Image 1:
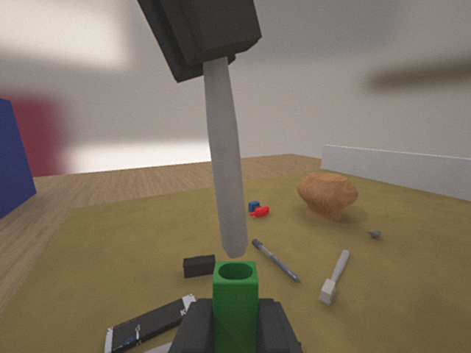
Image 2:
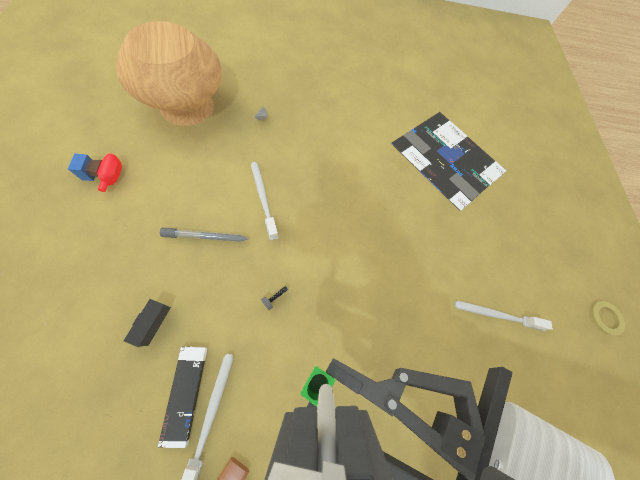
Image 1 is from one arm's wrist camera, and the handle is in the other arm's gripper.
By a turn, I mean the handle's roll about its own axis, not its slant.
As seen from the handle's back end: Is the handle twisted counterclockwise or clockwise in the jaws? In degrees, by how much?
12° clockwise
